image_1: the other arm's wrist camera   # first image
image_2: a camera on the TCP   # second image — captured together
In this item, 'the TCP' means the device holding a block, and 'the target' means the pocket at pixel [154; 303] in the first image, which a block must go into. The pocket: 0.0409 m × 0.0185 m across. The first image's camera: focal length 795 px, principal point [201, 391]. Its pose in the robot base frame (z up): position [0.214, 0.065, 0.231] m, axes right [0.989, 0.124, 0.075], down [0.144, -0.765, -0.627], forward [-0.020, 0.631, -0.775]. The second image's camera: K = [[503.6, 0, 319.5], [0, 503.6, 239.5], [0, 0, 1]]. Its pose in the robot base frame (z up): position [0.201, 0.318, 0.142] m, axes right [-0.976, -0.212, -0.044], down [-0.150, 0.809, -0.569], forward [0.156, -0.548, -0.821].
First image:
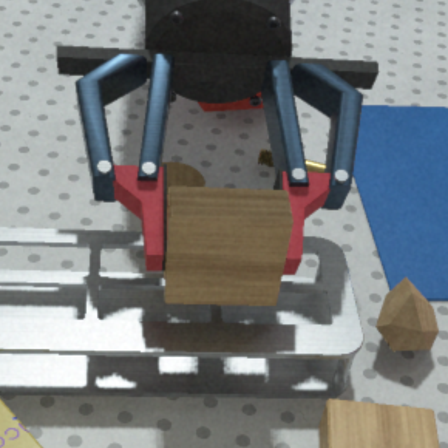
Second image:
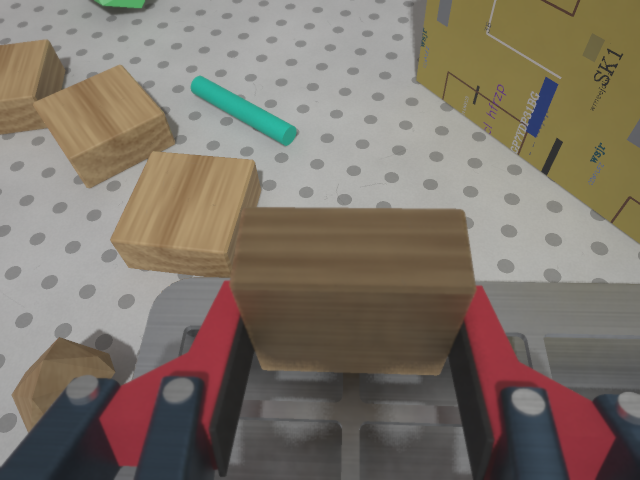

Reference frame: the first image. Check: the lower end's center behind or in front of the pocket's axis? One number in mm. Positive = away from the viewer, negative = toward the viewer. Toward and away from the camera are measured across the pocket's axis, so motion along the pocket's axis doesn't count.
0
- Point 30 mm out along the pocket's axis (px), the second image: [470, 309]
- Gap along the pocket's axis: 10 mm
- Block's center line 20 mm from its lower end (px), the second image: [350, 296]
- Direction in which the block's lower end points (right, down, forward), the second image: [0.04, 0.57, 0.82]
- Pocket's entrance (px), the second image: [445, 366]
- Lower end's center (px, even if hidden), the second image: [350, 337]
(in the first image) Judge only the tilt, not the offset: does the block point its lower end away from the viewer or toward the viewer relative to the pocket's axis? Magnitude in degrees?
0 degrees
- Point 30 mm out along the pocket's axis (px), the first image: [157, 239]
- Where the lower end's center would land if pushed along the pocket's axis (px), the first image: [216, 309]
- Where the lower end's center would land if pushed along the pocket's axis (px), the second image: [350, 354]
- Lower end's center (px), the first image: [219, 289]
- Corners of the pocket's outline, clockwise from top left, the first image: [98, 284], [208, 286], [211, 322], [96, 320]
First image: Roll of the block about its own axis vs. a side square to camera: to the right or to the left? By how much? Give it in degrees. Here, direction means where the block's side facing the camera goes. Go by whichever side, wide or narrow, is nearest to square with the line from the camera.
8 degrees right
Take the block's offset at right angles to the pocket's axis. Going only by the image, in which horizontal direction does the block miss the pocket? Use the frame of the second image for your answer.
Leftward
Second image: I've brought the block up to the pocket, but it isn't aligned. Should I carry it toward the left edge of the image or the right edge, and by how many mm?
The right edge, 23 mm
